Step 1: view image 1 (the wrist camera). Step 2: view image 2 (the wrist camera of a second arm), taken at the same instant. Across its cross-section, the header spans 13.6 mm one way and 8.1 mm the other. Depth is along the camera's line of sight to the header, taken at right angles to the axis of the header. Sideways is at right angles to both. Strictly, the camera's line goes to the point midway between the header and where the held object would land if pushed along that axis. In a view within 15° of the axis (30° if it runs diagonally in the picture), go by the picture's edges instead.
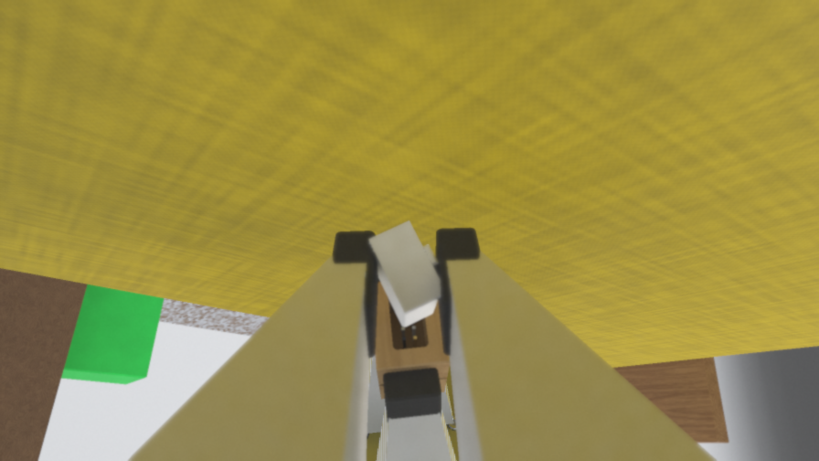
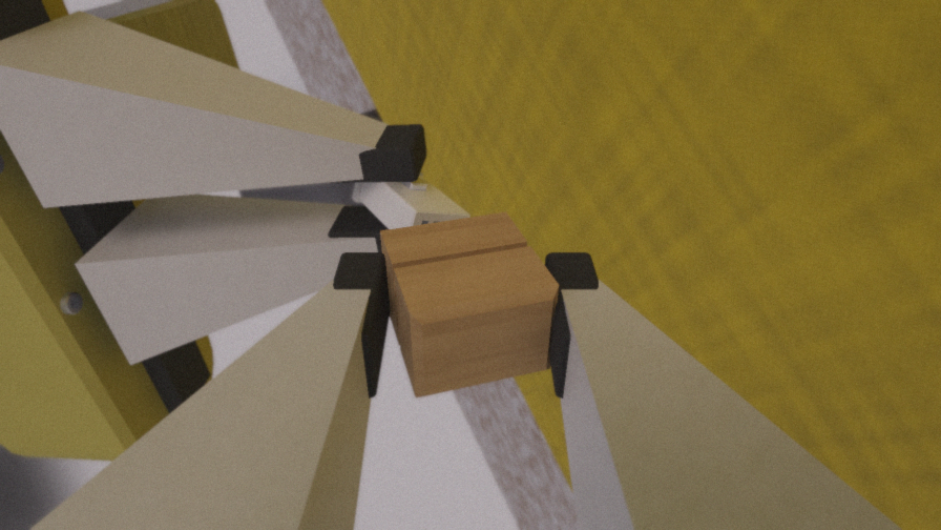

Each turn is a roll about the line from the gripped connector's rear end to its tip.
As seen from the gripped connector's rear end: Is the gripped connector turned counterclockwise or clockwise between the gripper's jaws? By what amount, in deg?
counterclockwise, 24°
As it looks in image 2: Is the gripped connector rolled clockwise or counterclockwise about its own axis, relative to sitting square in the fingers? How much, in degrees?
clockwise, 24°
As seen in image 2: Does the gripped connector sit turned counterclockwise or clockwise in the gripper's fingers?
clockwise
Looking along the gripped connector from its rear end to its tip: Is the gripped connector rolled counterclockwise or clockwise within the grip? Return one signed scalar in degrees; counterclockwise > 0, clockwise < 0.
24
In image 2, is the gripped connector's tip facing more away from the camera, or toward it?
toward
